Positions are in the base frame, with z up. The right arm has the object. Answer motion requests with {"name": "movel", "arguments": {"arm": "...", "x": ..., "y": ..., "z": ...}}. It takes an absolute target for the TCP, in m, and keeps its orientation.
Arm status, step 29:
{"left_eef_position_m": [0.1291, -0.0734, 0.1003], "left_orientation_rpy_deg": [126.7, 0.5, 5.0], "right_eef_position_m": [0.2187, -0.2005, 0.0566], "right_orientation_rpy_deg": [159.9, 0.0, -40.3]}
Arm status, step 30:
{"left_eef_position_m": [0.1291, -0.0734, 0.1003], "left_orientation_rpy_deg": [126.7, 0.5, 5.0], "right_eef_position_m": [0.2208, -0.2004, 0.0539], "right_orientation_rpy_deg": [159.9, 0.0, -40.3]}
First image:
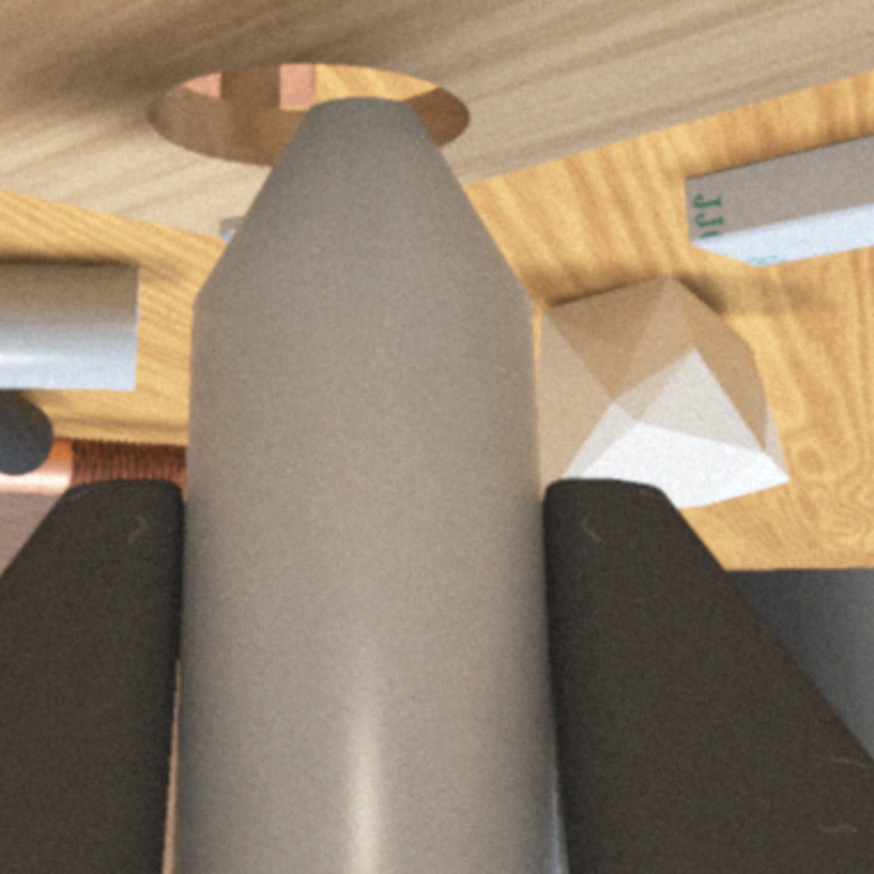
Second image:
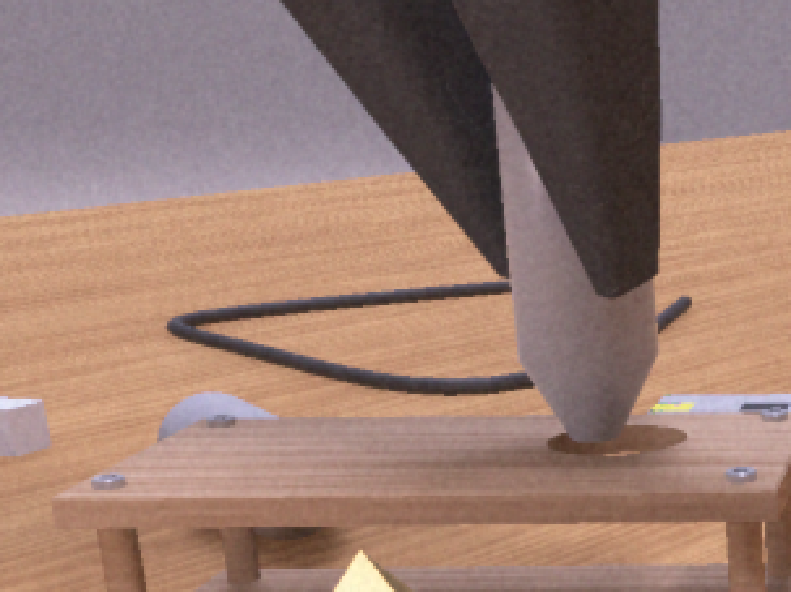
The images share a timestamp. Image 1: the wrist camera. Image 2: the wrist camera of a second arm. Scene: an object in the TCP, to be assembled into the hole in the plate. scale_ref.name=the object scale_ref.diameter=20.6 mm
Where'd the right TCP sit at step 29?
[0.2187, -0.2005, 0.0566]
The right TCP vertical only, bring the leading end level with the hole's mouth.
{"name": "movel", "arguments": {"arm": "right", "x": 0.2208, "y": -0.2004, "z": 0.0537}}
